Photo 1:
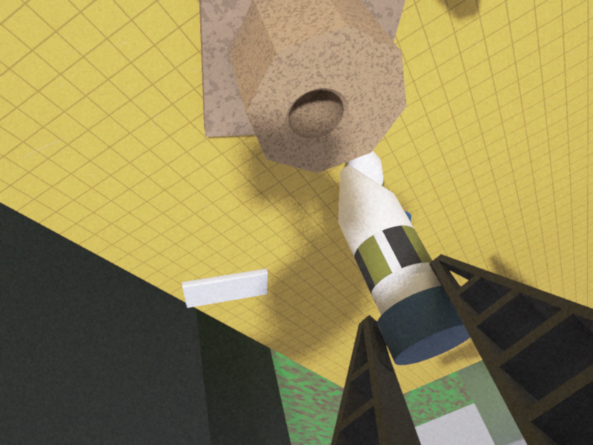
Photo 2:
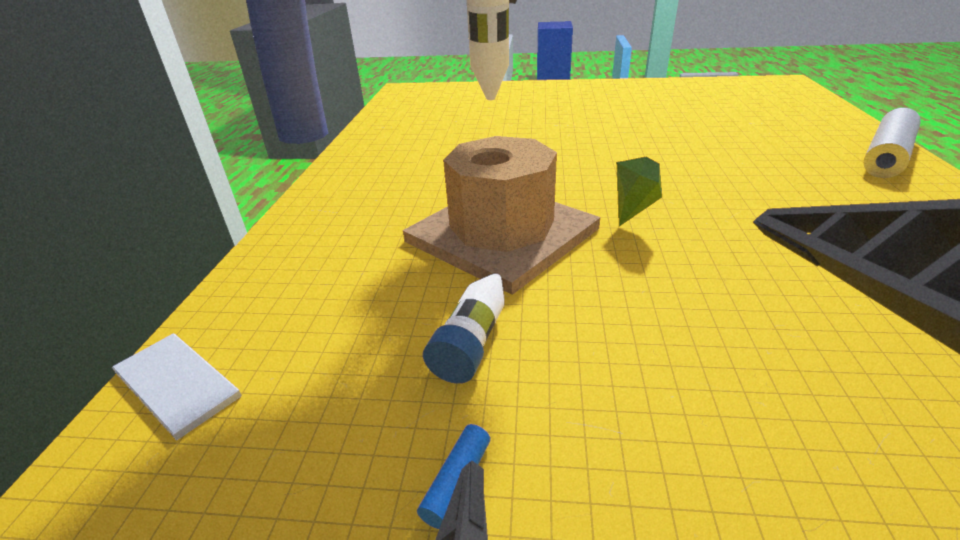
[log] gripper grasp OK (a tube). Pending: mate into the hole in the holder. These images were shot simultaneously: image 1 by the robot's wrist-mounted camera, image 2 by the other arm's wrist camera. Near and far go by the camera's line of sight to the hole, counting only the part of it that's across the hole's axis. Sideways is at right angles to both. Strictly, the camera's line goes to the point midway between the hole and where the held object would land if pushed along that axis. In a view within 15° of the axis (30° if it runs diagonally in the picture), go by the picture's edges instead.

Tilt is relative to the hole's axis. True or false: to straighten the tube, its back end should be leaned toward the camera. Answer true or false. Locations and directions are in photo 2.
false
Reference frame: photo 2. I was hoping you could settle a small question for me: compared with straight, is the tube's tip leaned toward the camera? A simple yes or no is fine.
No
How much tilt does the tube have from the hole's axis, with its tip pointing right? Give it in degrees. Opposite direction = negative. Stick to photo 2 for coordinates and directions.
0
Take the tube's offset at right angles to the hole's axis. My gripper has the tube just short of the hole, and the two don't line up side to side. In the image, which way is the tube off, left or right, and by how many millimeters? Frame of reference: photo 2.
Right, 1.7 mm
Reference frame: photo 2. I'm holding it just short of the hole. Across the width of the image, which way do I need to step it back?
To the left.
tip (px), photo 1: (346, 171)
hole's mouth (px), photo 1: (317, 117)
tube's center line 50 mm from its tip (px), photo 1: (405, 285)
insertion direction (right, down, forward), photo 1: [-0.24, -0.73, 0.64]
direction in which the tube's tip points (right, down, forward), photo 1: [-0.30, -0.78, 0.55]
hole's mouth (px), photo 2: (490, 156)
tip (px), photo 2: (490, 98)
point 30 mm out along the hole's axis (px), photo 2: (488, 108)
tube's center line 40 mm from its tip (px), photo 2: (488, 25)
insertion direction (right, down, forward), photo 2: [0.05, 0.81, 0.58]
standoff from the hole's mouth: 35.8 mm
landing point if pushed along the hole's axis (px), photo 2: (492, 156)
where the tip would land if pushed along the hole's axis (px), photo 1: (320, 115)
